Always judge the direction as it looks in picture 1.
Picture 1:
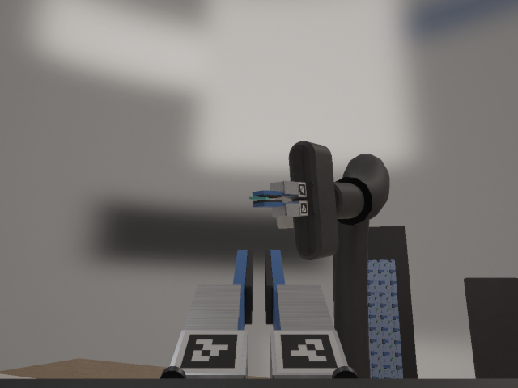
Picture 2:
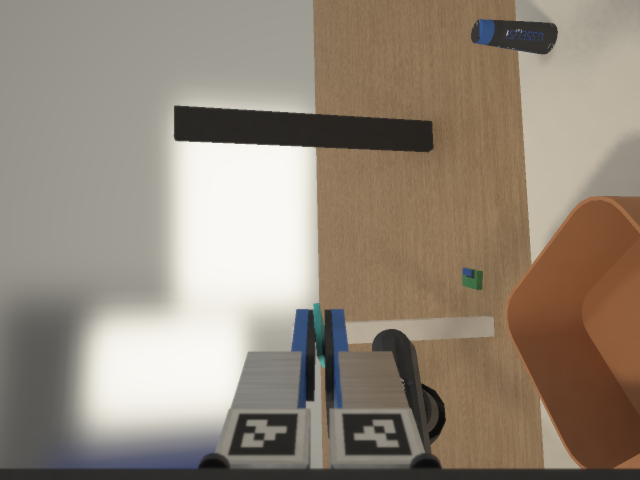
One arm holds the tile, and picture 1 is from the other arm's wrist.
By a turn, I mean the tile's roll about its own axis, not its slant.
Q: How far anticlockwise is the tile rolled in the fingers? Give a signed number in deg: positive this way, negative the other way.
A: -4.3
